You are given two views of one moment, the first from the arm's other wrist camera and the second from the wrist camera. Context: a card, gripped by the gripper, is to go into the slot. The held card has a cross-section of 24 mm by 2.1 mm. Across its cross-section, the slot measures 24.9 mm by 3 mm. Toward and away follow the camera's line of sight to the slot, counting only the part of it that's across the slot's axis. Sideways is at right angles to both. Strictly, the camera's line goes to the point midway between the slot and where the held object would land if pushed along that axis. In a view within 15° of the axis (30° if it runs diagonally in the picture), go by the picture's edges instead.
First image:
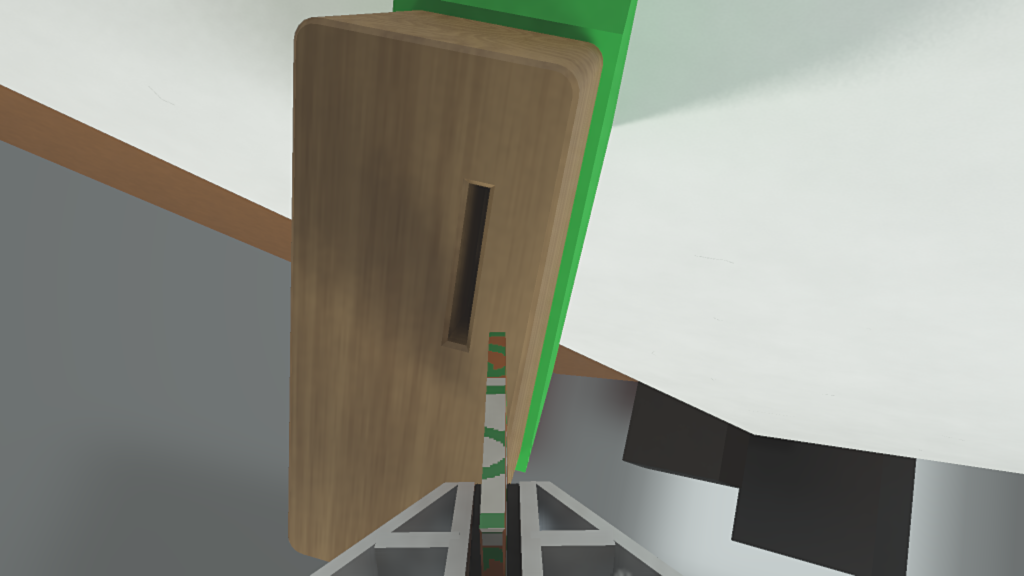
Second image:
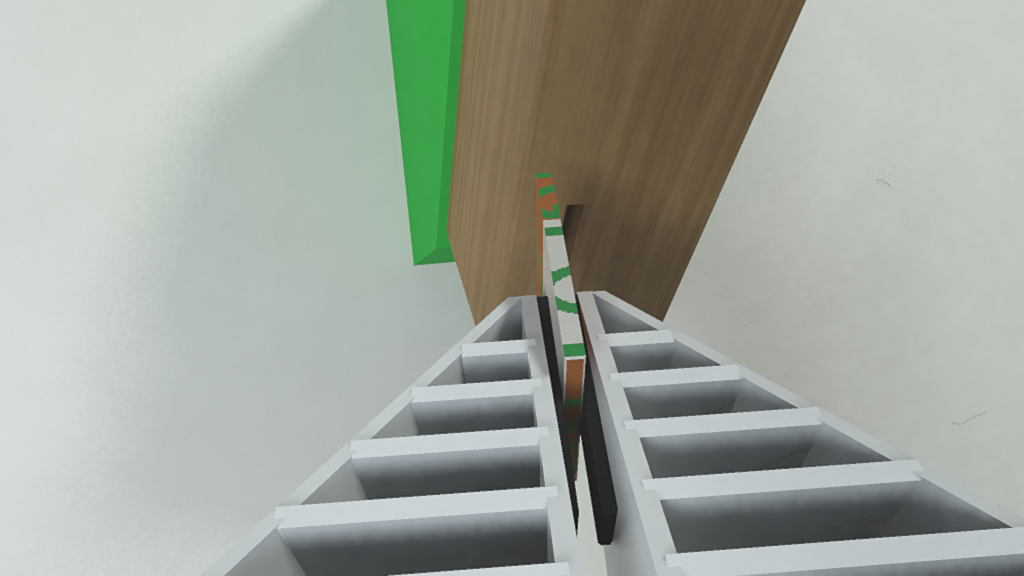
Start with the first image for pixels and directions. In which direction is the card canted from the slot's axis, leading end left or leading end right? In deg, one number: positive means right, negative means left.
-12
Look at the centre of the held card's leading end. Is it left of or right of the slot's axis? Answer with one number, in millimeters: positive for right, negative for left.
12.5
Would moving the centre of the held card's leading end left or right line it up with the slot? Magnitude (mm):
Left, 12.5 mm
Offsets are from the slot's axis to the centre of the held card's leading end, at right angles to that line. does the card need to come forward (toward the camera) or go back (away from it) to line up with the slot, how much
forward, 11.5 mm
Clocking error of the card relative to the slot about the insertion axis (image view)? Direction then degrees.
CCW 10 deg
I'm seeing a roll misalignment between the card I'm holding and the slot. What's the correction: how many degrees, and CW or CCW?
10° CW
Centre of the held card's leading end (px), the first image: (499, 406)
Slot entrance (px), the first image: (466, 270)
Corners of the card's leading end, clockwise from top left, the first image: (489, 331), (505, 331), (507, 473), (493, 473)
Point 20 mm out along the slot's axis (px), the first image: (420, 338)
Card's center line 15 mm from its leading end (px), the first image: (497, 487)
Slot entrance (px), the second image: (562, 263)
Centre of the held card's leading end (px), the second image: (543, 241)
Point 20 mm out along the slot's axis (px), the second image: (603, 351)
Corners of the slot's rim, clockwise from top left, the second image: (568, 207), (586, 206), (557, 311), (542, 312)
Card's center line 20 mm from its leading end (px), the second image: (559, 345)
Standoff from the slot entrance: 9.5 mm
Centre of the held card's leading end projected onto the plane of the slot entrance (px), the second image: (525, 201)
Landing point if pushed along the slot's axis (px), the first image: (512, 370)
